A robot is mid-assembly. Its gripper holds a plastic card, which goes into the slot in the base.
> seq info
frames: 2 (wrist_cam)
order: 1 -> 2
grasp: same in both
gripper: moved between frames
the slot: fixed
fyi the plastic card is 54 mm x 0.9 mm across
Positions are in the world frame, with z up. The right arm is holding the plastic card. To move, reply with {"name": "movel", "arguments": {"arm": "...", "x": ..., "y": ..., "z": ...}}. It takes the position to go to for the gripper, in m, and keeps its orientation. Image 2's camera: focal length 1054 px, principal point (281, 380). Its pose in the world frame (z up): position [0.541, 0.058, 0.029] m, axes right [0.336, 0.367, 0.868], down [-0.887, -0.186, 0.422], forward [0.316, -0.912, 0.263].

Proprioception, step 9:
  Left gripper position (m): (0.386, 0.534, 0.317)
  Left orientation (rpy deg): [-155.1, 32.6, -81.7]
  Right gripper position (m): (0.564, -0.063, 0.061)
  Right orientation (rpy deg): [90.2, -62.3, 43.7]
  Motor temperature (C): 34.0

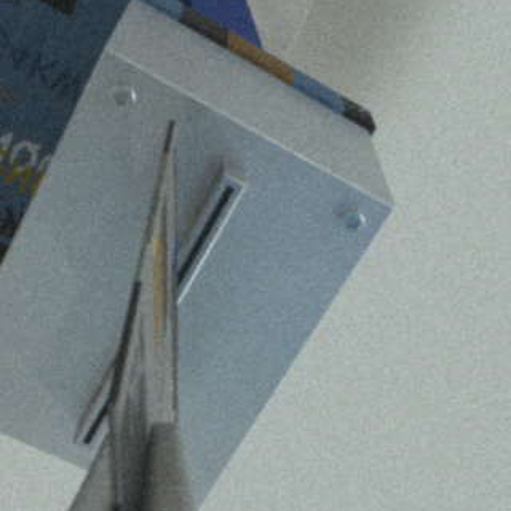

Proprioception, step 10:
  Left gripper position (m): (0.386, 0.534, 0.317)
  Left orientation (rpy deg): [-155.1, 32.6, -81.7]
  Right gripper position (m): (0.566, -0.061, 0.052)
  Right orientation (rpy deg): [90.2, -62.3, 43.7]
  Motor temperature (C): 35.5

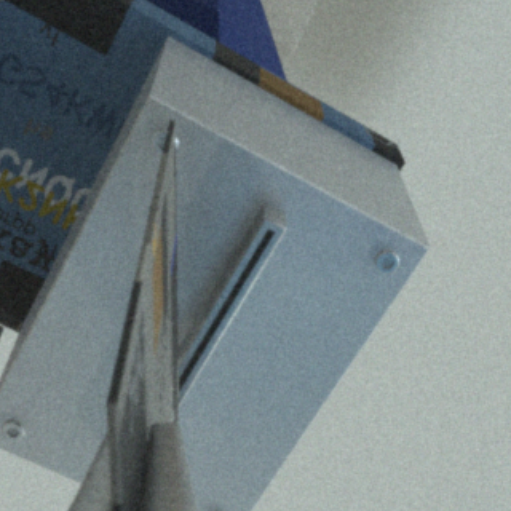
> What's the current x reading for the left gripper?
0.386

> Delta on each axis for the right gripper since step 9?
(0.002, 0.002, -0.009)

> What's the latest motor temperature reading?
35.5 C

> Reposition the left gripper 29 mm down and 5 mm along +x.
{"name": "movel", "arguments": {"arm": "left", "x": 0.391, "y": 0.534, "z": 0.288}}
